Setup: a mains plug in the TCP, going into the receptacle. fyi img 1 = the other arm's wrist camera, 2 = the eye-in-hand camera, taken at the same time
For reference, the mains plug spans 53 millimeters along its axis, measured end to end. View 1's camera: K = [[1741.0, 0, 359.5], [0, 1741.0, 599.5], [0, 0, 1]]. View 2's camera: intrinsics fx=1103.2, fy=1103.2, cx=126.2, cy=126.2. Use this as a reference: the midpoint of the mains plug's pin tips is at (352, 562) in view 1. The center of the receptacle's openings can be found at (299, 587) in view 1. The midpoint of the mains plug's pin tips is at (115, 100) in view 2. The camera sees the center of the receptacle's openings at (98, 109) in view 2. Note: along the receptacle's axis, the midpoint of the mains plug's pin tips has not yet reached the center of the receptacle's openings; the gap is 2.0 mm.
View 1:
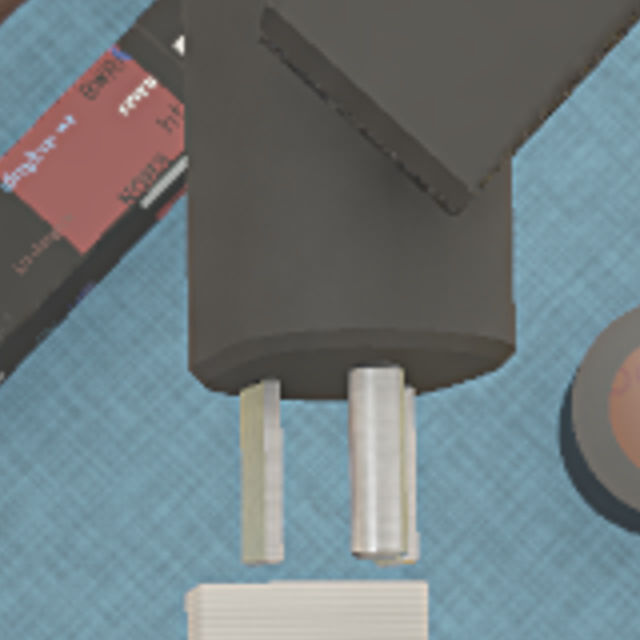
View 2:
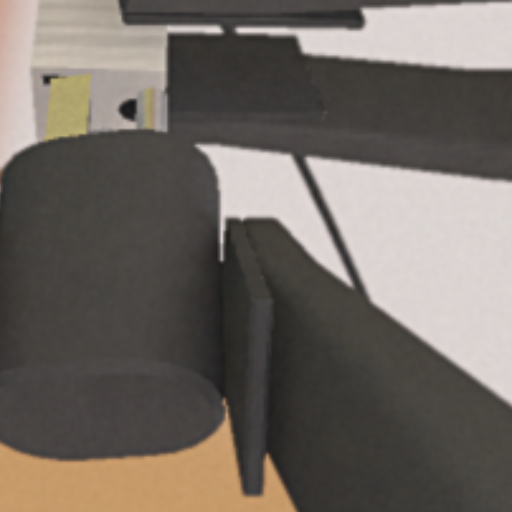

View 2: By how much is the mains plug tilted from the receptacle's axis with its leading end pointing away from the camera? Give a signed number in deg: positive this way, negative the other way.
0
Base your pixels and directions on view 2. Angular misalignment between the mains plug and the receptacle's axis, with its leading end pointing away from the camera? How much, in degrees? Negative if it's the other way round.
0
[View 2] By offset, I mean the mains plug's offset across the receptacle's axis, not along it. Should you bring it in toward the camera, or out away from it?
Out away from it
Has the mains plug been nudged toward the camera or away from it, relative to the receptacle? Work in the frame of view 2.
Toward it
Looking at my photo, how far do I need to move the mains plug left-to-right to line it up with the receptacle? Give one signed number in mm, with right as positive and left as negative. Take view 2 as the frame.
-2.5 mm
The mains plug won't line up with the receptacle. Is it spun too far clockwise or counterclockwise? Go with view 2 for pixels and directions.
It's spun 14° too far counterclockwise.
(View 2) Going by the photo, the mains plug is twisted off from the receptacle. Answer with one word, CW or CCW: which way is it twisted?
CCW
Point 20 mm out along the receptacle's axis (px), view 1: (295, 359)
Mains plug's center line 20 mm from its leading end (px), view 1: (348, 331)
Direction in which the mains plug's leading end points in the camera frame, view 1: [0.02, 1.00, -0.03]
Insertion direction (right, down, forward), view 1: [0.02, 1.00, -0.03]
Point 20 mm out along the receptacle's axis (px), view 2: (91, 209)
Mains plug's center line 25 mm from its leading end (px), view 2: (107, 232)
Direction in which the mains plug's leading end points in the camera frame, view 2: [0.04, -0.75, 0.66]
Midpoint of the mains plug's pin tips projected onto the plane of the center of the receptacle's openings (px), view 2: (115, 91)
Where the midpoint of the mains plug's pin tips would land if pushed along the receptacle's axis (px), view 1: (352, 585)
